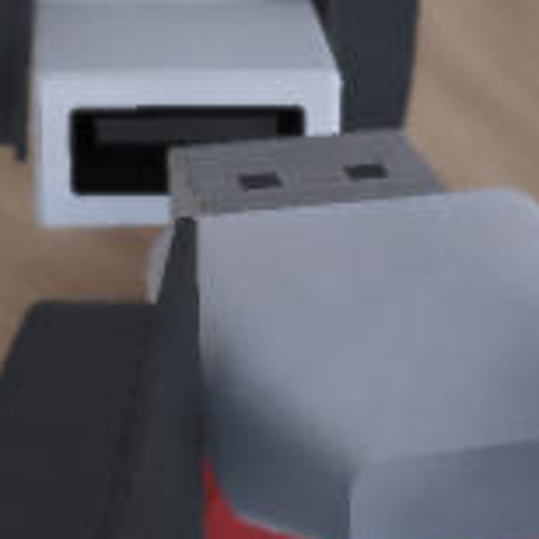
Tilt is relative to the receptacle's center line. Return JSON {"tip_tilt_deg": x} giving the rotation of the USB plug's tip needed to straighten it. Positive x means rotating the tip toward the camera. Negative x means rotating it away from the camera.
{"tip_tilt_deg": -2}

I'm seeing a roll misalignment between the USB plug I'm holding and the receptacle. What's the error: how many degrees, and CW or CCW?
2° CCW

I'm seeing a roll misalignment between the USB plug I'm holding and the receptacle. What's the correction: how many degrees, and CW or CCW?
2° CW

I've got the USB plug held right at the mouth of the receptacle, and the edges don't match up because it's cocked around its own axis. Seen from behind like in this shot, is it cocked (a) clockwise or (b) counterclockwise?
b

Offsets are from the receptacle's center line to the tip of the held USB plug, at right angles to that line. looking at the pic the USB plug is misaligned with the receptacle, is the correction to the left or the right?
to the left

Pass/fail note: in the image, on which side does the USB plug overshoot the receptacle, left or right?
Right

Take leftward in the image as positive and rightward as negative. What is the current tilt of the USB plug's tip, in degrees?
7°
